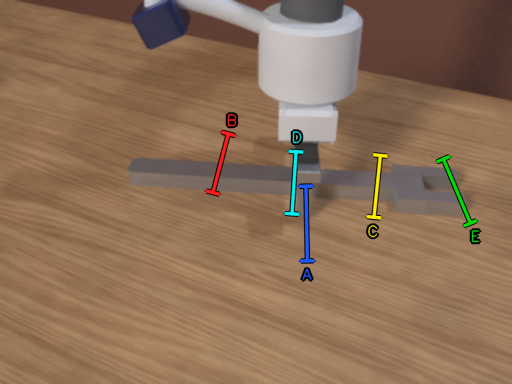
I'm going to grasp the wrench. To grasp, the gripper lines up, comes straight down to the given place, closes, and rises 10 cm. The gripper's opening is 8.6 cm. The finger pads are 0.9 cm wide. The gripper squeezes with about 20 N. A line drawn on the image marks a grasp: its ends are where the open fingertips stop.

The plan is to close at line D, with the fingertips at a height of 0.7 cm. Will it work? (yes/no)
yes

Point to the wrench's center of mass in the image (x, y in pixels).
[306, 182]
